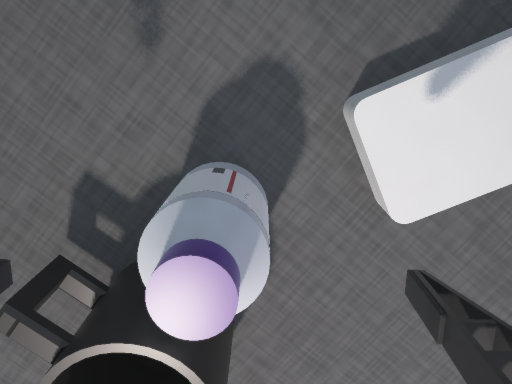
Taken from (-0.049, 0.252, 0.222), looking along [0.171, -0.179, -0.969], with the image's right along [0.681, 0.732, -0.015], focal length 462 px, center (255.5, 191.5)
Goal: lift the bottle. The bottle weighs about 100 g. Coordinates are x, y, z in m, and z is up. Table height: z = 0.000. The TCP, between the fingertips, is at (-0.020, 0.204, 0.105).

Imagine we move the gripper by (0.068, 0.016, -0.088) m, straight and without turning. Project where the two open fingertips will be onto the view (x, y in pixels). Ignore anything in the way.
(240, 272) and (466, 277)

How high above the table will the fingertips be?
0.017 m

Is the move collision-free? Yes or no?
No

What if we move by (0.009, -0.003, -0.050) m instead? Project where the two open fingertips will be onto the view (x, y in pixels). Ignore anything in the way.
(93, 238) and (375, 245)

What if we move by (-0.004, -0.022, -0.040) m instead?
(23, 255) and (318, 263)

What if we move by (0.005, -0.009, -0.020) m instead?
(38, 274) and (374, 282)

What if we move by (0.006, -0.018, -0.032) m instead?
(40, 276) and (347, 284)
